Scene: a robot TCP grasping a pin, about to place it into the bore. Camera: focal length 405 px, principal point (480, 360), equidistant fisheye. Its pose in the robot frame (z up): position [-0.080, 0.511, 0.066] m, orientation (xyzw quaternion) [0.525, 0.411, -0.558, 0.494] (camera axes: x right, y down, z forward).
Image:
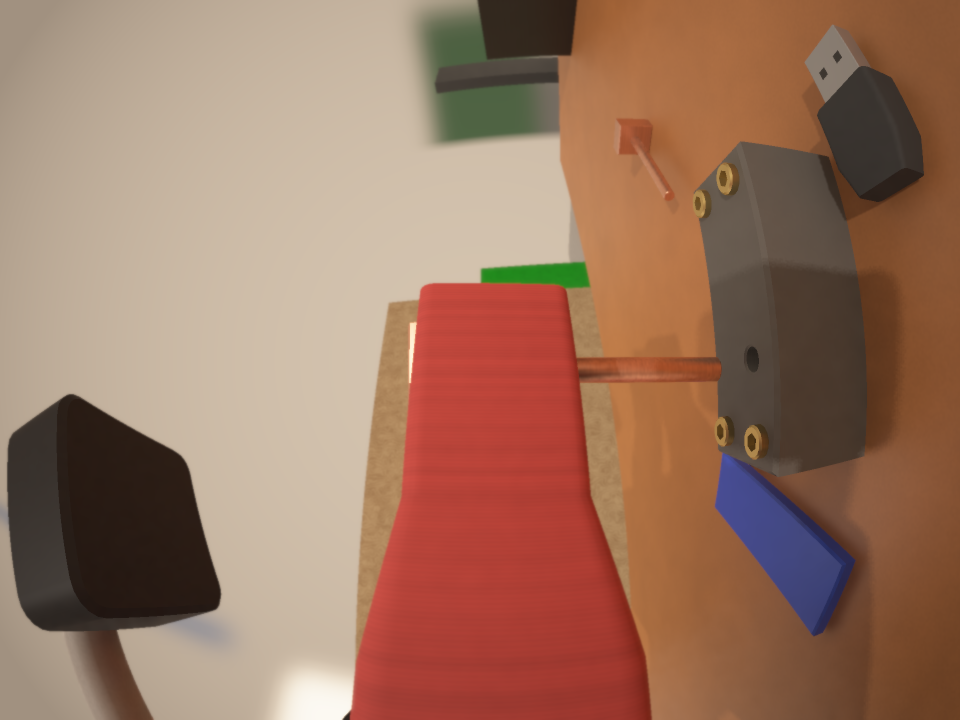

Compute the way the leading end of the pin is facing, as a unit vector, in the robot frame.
[0.06, 0.02, -1.00]
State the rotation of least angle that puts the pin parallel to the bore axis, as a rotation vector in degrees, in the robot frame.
[-1, 4, 0]
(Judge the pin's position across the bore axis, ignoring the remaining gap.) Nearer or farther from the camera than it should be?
farther
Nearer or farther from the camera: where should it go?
nearer
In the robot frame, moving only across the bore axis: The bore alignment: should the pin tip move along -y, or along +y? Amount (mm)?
+y, 2.8 mm
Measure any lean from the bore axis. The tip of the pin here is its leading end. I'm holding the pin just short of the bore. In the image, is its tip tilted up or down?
Down
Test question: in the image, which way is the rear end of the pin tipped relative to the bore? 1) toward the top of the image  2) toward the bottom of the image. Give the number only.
1
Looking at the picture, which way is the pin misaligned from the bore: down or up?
Down
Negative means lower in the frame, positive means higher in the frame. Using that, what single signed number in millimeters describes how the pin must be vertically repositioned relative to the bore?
+1.3 mm
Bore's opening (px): (751, 359)
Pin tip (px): (717, 369)
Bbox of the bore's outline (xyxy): [744, 346, 757, 372]
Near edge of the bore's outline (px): (757, 358)
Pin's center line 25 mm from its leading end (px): (587, 370)
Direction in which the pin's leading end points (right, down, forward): [0.99, 0.00, -0.14]
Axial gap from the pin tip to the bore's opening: 6.1 mm
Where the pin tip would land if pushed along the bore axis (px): (744, 367)
